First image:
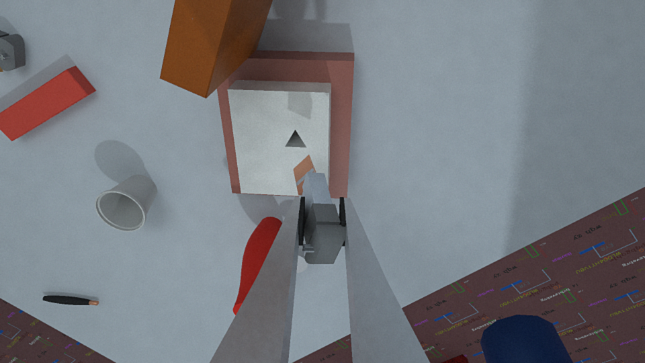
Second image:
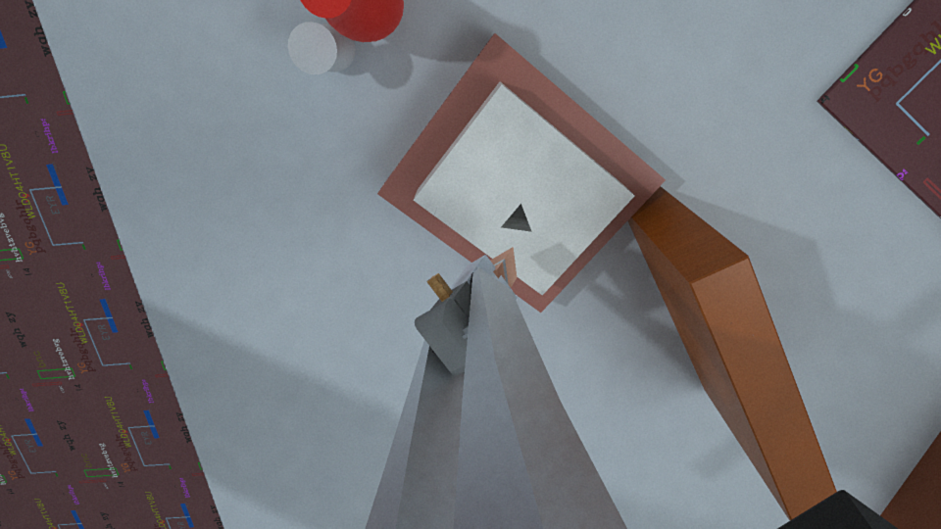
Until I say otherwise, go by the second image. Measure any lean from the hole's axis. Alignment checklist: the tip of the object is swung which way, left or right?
right
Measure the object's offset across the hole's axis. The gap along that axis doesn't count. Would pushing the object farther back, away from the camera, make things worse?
Yes
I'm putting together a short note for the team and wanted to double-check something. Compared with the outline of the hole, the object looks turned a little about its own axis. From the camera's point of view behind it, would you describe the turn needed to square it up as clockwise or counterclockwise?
Counterclockwise
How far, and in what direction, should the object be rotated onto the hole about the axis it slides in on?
14 degrees counterclockwise
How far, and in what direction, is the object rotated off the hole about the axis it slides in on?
14 degrees clockwise
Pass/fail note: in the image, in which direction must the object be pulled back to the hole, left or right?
Right
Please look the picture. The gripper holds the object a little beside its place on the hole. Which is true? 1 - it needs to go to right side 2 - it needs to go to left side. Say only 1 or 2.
1
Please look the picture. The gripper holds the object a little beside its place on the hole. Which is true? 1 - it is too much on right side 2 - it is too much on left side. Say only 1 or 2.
2
